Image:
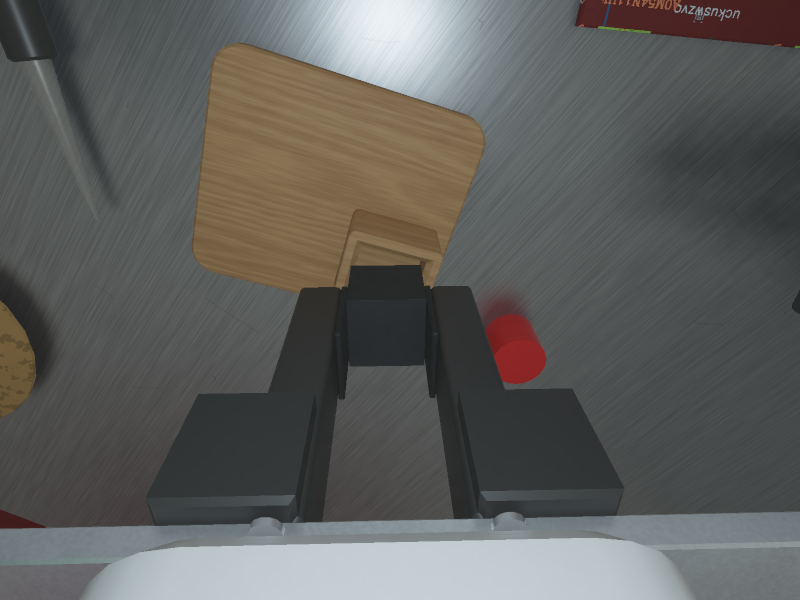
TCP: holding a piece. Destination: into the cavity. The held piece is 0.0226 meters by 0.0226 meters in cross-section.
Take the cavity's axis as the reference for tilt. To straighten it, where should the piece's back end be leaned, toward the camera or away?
It should be leaned away from the camera.
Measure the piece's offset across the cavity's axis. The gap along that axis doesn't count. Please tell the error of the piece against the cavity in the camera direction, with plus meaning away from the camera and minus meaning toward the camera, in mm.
-1.3 mm
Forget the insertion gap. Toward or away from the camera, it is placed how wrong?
Too much toward the camera
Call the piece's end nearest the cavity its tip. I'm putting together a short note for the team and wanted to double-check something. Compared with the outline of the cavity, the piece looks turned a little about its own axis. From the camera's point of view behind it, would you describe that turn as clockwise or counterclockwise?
Counterclockwise
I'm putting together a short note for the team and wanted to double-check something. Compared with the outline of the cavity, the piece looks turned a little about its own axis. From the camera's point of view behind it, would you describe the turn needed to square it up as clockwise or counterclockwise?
Clockwise
